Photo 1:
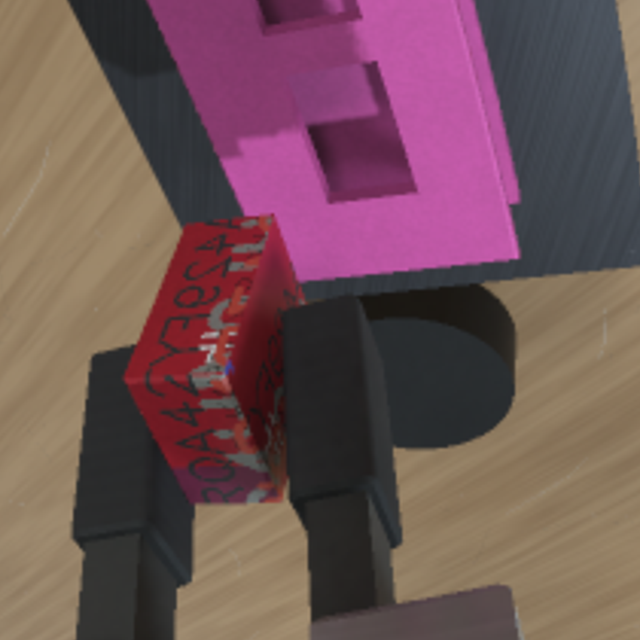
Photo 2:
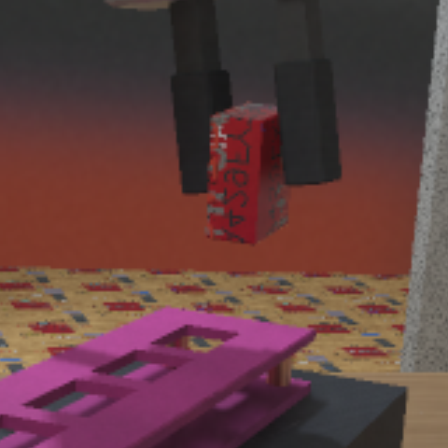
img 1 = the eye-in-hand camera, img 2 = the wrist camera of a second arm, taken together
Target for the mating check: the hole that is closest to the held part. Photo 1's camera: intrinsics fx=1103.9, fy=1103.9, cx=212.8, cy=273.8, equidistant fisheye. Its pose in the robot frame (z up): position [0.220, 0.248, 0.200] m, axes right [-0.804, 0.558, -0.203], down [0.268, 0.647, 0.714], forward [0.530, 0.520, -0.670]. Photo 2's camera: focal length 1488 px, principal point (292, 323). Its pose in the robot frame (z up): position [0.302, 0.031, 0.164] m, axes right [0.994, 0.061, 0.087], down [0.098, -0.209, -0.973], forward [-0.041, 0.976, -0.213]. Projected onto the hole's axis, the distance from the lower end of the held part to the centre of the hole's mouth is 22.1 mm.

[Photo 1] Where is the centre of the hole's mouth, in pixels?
(351, 136)

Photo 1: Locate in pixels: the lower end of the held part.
(255, 283)

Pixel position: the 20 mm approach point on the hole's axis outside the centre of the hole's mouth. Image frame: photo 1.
(329, 253)

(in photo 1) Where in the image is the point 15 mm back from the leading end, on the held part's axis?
(224, 382)

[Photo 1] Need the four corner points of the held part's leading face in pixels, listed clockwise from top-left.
(186, 222), (274, 211), (320, 340), (238, 346)

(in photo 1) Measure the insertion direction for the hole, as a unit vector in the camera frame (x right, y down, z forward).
[0.20, -0.71, 0.67]

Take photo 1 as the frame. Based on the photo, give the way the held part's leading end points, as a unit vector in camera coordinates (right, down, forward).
[0.23, -0.65, 0.72]

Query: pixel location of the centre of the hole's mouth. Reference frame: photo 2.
(196, 338)

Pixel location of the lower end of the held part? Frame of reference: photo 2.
(247, 231)

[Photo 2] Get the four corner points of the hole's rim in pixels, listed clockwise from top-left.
(148, 343), (187, 324), (241, 333), (205, 352)

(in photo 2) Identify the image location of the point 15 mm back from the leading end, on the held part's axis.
(251, 154)

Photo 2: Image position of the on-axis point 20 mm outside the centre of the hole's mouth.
(203, 237)

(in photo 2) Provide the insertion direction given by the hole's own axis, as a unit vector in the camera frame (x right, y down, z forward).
[-0.09, 0.97, 0.21]

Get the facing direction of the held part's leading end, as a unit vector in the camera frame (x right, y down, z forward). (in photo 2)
[-0.06, 0.95, 0.30]

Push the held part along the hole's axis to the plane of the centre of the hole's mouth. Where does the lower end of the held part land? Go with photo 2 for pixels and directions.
(238, 343)

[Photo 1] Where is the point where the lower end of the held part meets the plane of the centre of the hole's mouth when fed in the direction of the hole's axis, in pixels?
(287, 153)

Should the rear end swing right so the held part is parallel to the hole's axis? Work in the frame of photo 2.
yes

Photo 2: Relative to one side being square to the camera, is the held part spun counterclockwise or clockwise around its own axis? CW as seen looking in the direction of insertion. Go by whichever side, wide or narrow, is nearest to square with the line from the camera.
clockwise

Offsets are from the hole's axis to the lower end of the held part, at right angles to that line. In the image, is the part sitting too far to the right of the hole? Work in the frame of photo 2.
Yes

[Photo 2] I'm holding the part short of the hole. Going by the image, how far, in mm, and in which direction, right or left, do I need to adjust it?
8.4 mm, left

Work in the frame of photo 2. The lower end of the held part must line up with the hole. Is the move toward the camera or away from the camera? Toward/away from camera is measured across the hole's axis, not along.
away

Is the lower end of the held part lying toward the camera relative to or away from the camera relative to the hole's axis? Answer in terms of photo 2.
toward

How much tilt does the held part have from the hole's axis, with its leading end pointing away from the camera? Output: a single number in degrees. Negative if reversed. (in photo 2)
+5

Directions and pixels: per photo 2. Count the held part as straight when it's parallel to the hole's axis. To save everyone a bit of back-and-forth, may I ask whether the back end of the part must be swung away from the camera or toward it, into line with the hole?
Away

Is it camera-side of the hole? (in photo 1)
No.

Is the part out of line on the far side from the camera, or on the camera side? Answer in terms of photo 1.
On the far side from the camera, 4.7 mm.
